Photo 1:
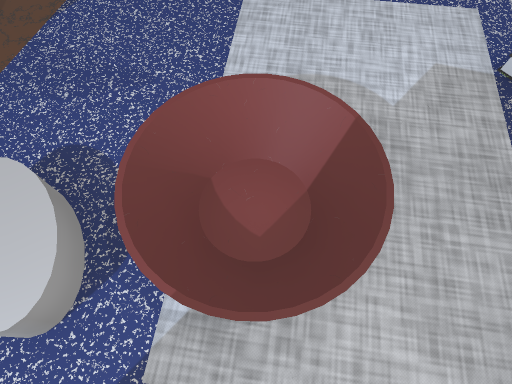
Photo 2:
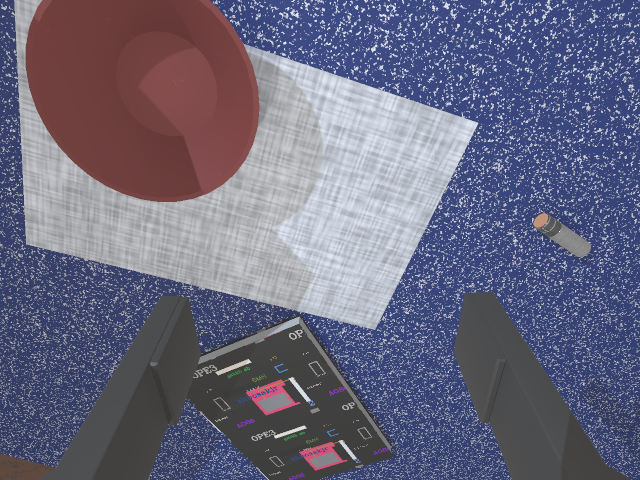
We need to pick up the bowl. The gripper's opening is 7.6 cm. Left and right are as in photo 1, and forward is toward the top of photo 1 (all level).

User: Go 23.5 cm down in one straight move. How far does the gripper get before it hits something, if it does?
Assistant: About 16.6 cm
